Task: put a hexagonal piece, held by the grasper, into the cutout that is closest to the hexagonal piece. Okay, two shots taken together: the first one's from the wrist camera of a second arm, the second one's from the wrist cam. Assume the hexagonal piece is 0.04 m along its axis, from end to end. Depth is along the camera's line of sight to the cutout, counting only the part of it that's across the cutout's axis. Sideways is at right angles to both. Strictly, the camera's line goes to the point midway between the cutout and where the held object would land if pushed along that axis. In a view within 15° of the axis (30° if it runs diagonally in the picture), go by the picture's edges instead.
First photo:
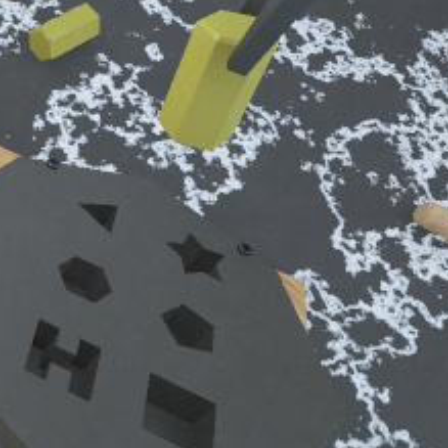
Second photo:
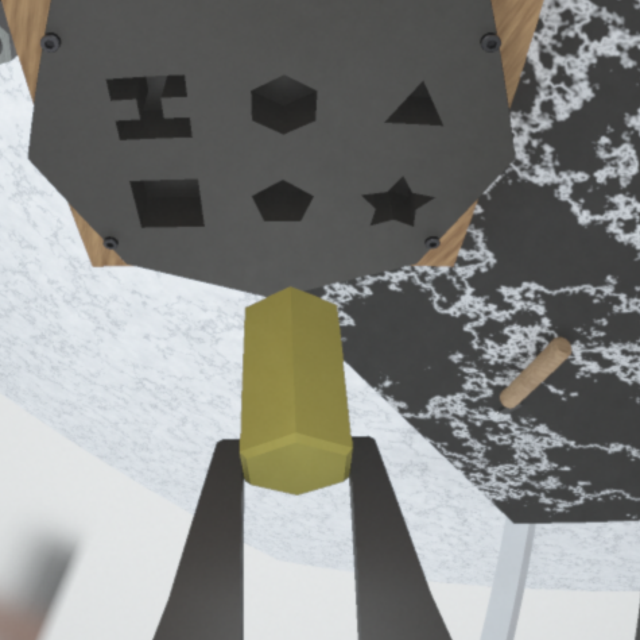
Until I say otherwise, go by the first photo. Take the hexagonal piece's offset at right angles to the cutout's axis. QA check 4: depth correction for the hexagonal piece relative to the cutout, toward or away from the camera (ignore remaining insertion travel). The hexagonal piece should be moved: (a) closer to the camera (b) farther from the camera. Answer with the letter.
a
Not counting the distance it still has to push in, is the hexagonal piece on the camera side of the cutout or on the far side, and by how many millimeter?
On the far side, 1.4 mm.
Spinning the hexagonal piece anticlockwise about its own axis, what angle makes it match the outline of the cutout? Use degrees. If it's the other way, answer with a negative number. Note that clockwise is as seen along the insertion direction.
-2
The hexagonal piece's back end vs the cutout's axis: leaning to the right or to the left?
Left
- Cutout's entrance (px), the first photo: (84,278)
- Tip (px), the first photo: (192,131)
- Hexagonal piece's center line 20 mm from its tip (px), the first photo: (214,81)
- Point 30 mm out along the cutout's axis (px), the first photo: (117,234)
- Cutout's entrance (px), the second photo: (283,105)
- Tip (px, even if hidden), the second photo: (291,320)
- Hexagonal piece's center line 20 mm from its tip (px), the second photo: (293,389)
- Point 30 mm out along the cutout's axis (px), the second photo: (284,165)
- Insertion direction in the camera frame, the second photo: [-0.03, -0.83, 0.55]
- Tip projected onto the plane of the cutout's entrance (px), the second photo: (288,105)
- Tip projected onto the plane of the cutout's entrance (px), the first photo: (85,276)
